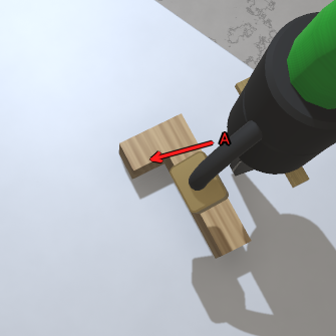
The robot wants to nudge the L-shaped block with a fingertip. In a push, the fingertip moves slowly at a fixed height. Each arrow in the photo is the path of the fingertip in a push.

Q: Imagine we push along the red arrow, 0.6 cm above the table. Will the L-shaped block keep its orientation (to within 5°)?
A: No.
